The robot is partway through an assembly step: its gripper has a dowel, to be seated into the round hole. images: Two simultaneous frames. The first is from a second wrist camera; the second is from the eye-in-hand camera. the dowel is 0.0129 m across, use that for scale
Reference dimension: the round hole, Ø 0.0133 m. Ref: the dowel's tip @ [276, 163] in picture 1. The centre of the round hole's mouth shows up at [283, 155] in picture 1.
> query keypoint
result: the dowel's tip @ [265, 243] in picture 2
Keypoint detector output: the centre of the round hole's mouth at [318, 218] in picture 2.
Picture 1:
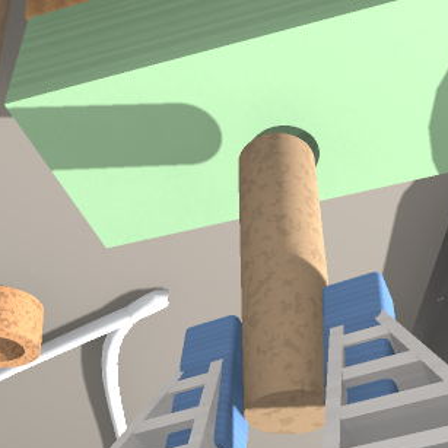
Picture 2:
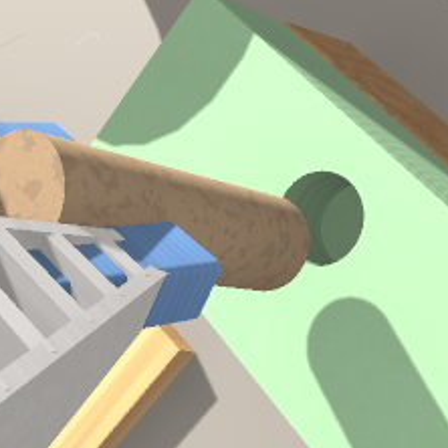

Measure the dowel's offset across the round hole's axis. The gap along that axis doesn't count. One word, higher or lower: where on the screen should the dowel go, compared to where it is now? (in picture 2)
higher

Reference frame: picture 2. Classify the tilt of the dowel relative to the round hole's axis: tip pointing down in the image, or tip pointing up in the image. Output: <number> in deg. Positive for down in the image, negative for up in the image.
+1

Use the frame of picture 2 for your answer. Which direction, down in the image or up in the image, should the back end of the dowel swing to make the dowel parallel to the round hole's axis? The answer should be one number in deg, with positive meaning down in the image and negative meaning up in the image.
+1

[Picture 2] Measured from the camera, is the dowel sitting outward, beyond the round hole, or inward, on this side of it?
Outward

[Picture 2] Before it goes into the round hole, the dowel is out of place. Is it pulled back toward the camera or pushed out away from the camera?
Pushed out

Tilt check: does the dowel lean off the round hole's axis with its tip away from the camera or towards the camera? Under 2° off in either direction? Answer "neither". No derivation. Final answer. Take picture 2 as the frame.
neither

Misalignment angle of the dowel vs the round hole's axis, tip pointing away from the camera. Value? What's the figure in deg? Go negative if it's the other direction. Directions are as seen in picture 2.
+1
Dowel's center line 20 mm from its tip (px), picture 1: [282, 255]
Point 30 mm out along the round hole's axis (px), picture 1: [293, 283]
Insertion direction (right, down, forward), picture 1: [-0.07, -0.83, 0.56]
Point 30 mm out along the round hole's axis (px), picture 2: [188, 191]
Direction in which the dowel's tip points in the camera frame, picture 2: [0.67, 0.12, 0.73]
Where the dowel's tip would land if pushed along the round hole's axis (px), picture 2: [295, 247]
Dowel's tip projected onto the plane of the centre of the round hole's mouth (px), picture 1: [274, 133]

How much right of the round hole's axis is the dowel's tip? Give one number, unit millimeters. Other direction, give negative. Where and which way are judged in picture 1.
-1.3

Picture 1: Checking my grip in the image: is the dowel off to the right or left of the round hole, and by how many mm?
Left, 1.3 mm
